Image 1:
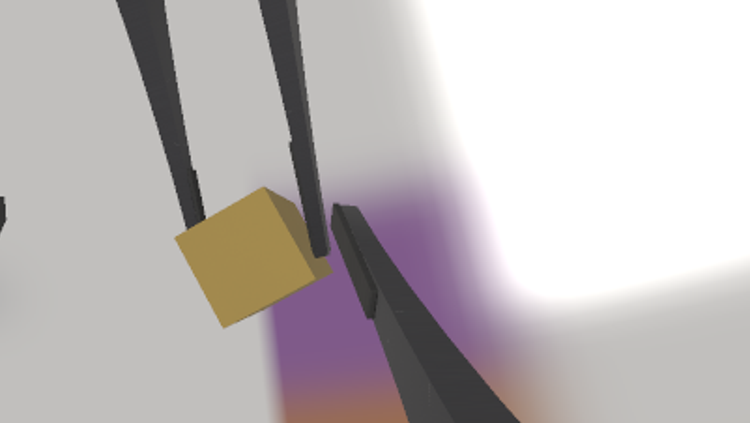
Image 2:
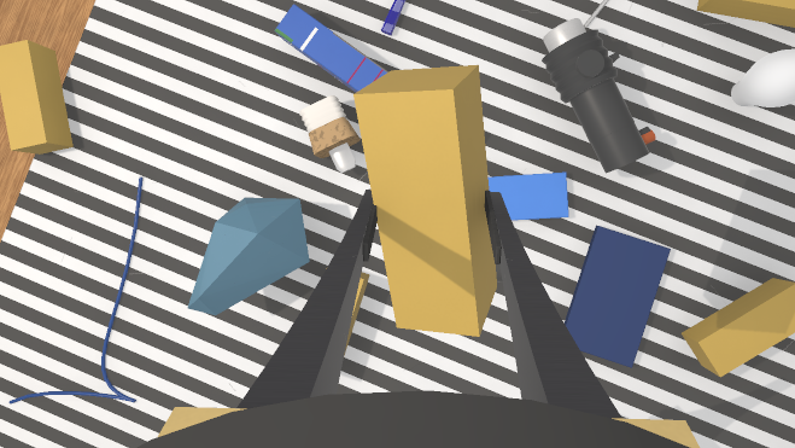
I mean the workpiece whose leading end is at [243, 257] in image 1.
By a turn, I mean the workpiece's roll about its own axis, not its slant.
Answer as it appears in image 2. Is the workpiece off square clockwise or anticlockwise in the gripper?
Clockwise
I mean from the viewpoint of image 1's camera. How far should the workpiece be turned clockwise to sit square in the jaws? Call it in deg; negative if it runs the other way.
17
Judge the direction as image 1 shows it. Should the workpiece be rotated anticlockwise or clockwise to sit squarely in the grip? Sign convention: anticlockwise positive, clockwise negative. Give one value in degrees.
-17
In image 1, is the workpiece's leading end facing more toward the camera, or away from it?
Toward
